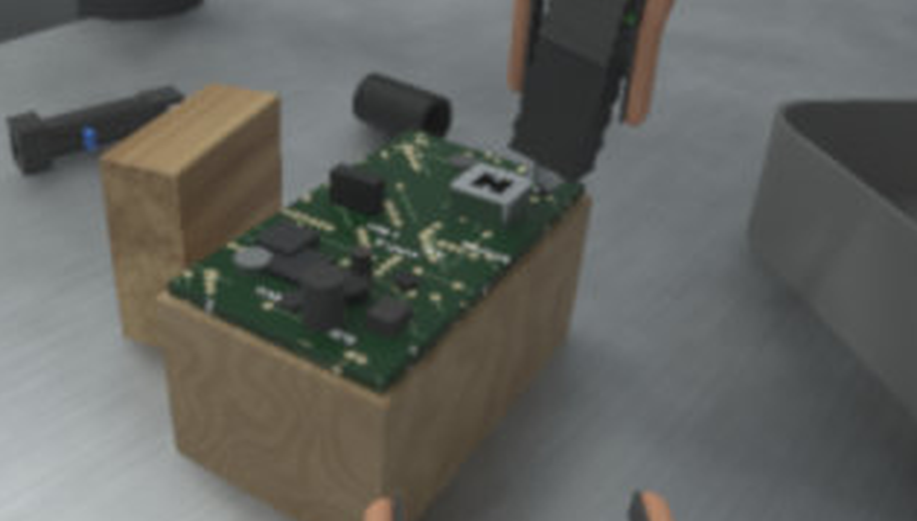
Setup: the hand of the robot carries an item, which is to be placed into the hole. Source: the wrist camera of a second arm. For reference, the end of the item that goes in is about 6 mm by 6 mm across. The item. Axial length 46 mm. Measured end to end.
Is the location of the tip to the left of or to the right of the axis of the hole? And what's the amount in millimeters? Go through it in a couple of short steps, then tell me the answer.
Tip at (544, 180), hole at (492, 182)
Gap along the axis ≈ 1.0 mm
Pushed straight in, it lands at (543, 184)
Its miss has a component of 50.8 px right
Scale that way ≈ 4.87 px/mm
Offset = 50.8 / 4.87 = 10.4 mm
Answer: Right, 10.4 mm
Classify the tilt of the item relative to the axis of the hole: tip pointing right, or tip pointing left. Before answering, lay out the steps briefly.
Tip at (544, 180)
30 mm back along its center line: (584, 49)
If it were straight, that would be at (562, 41)
The difference has a component of 22.6 px right
At about 5.24 px/mm, that's 22.6 / 5.24 = 4.3 mm
Its top leans asin(4.3 / 30) = 8° that way, so its tip points left
Answer: Left
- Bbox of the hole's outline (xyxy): [471, 173, 513, 193]
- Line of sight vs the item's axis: 60 degrees
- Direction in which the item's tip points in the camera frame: [-0.16, 0.80, 0.58]
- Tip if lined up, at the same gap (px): (493, 178)
